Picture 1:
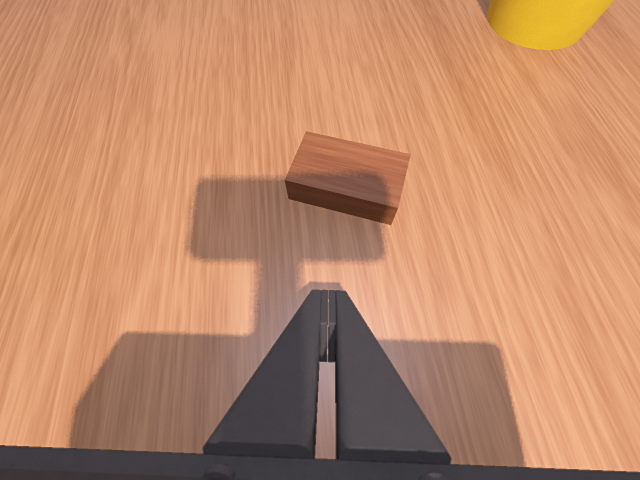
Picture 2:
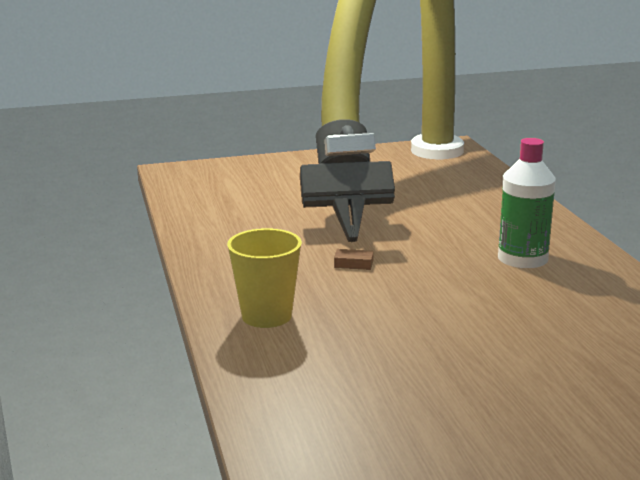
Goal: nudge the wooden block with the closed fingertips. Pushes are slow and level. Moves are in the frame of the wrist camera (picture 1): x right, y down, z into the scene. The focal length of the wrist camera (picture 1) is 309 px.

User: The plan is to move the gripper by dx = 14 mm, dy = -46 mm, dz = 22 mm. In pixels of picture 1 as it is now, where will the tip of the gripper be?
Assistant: [360, 189]

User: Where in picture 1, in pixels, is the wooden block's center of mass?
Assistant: [347, 177]

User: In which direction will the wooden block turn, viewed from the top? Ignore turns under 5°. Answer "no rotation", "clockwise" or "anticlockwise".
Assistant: anticlockwise

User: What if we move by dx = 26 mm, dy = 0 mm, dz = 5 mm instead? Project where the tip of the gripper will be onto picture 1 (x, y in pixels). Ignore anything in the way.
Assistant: [397, 304]
